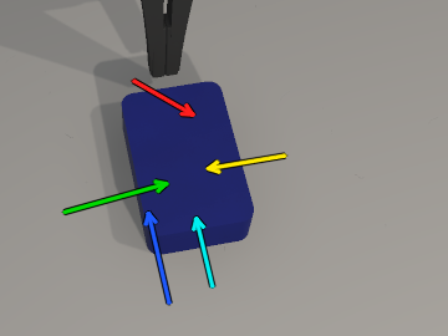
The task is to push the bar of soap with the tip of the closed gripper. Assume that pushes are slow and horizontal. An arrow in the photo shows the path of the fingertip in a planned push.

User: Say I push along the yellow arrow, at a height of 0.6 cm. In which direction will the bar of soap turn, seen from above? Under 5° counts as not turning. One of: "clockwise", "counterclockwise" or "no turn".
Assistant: no turn

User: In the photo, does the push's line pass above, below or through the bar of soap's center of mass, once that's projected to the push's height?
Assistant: Through it

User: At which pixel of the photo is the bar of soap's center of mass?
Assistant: (184, 166)
